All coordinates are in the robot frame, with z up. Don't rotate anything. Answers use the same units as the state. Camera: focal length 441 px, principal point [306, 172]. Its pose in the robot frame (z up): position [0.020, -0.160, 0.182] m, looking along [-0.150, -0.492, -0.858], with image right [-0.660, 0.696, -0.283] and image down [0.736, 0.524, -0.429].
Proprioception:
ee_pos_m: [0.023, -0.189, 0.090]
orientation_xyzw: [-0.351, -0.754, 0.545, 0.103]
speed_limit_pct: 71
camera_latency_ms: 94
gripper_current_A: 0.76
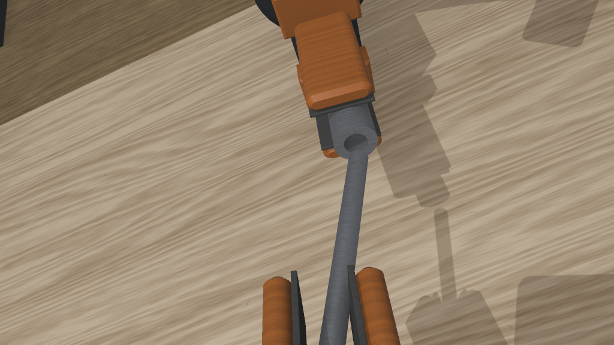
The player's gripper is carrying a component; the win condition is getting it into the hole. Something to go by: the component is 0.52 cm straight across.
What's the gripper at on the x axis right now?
0.023 m
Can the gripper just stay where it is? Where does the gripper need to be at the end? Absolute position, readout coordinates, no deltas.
[0.023, -0.189, 0.090]
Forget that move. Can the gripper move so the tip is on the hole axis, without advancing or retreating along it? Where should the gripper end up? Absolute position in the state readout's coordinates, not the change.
[0.023, -0.189, 0.090]
